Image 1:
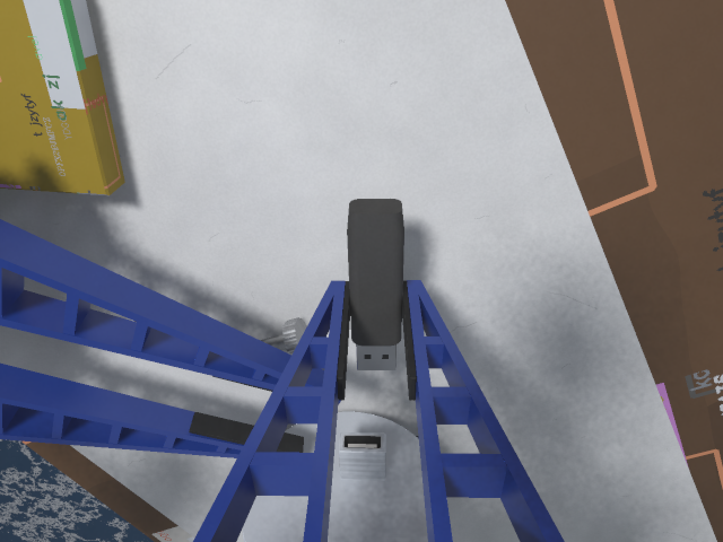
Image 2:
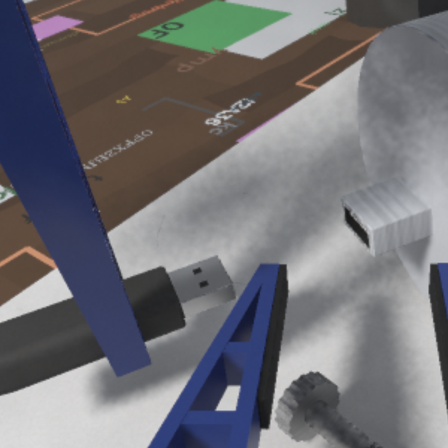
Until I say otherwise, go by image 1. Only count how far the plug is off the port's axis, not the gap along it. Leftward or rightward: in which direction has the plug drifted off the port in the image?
Rightward
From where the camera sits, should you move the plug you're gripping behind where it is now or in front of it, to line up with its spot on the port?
In front
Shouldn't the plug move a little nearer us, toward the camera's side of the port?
Yes
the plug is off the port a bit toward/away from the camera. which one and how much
away, 4.3 mm
